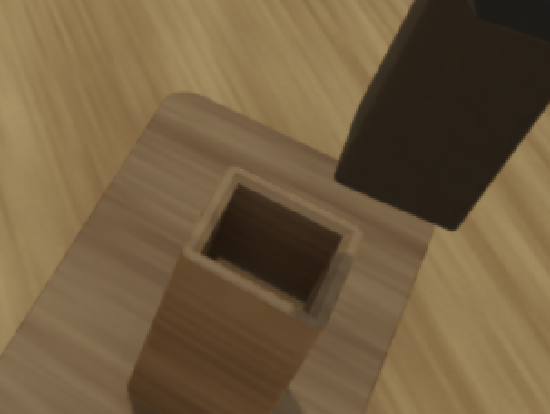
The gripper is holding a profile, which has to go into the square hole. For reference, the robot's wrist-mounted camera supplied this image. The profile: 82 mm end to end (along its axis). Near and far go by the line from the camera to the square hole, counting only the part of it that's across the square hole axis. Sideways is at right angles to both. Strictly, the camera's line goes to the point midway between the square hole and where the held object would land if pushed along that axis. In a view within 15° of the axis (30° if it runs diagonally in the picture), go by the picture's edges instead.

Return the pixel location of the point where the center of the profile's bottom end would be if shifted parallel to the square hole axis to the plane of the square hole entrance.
(340, 273)
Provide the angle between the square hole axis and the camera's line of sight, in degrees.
37°
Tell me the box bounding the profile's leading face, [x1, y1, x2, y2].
[331, 103, 478, 234]
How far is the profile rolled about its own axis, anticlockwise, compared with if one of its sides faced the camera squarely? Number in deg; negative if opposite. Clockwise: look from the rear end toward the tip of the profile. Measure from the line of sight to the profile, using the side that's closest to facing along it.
+9
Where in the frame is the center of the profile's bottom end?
(405, 165)
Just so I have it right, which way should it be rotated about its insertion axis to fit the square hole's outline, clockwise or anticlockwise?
Clockwise
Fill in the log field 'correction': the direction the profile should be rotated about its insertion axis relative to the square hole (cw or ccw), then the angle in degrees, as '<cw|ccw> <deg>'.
cw 4
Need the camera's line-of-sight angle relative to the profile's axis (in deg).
40°
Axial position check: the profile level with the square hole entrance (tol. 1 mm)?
no
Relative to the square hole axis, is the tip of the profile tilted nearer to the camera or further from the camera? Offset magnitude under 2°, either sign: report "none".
further
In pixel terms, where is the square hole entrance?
(273, 241)
